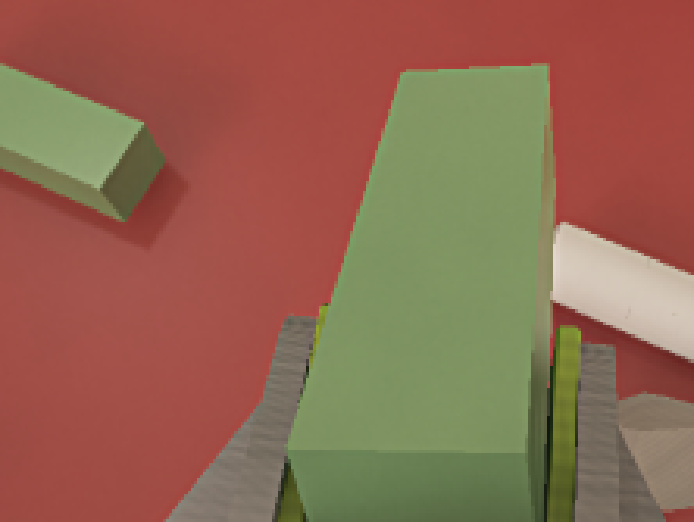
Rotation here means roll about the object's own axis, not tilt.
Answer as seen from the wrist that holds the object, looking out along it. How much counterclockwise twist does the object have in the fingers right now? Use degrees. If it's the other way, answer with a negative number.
8
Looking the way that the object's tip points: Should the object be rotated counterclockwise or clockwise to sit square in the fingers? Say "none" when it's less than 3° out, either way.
clockwise
